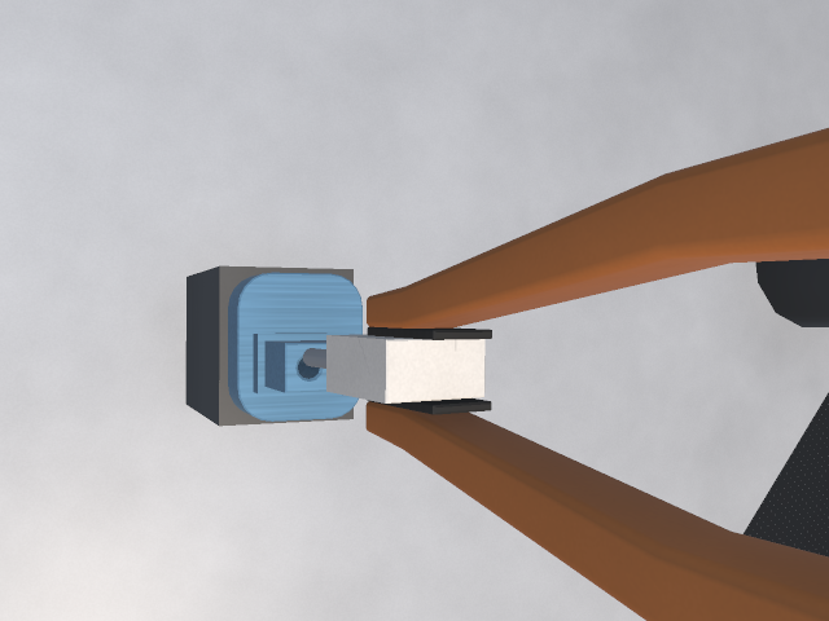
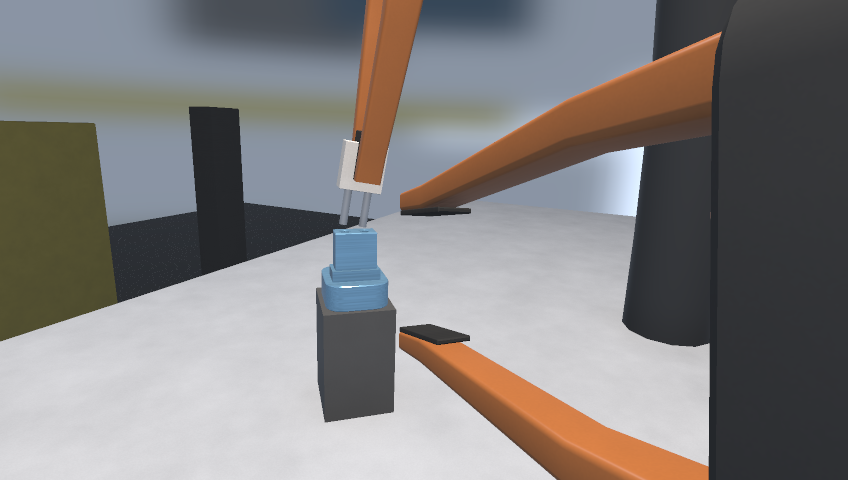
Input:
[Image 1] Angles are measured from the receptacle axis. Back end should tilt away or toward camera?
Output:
toward
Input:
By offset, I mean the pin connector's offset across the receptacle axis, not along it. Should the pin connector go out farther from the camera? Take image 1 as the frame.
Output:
Yes
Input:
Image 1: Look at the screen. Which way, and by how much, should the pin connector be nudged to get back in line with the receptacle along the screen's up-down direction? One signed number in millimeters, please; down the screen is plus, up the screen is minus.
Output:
+3 mm
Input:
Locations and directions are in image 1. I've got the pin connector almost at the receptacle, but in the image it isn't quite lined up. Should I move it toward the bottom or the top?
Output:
bottom
